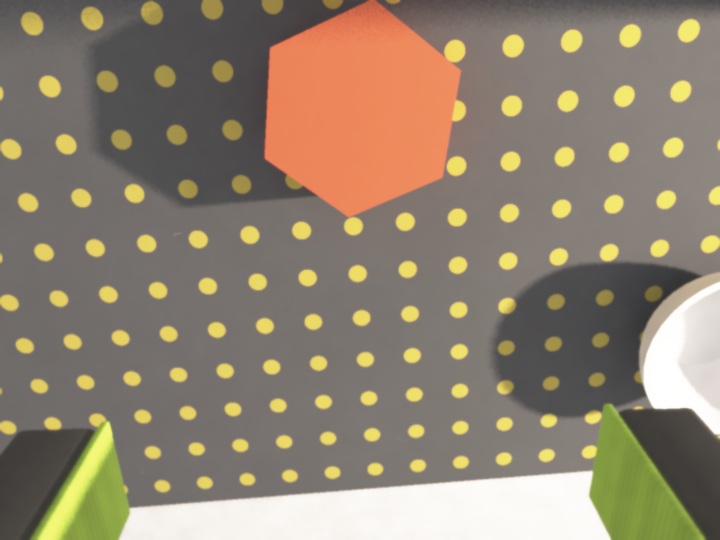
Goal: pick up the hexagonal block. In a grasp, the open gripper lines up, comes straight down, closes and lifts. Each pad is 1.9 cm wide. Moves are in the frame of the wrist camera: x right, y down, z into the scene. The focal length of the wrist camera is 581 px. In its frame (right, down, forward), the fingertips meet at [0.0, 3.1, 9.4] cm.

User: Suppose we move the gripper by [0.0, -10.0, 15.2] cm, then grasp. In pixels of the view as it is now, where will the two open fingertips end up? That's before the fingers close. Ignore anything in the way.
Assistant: [267, 108] and [449, 103]

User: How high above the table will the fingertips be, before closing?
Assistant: 0.9 cm

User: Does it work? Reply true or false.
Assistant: true
